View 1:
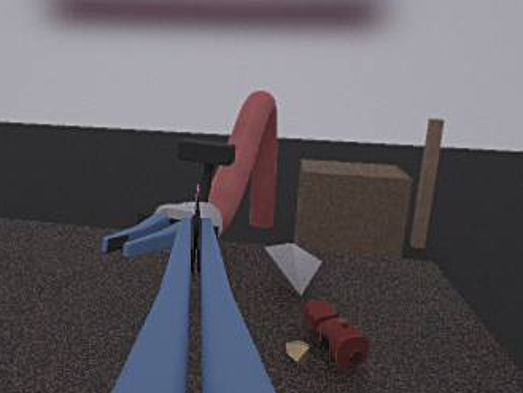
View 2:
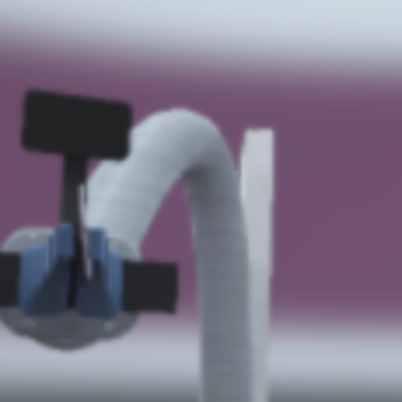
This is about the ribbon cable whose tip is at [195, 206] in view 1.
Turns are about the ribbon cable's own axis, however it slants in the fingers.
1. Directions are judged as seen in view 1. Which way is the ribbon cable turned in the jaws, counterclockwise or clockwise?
clockwise

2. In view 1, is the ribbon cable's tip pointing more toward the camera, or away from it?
away

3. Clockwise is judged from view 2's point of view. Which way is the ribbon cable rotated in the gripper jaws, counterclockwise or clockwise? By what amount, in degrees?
counterclockwise, 7 degrees

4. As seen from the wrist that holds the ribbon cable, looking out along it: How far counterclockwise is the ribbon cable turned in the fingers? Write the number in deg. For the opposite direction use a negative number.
-7
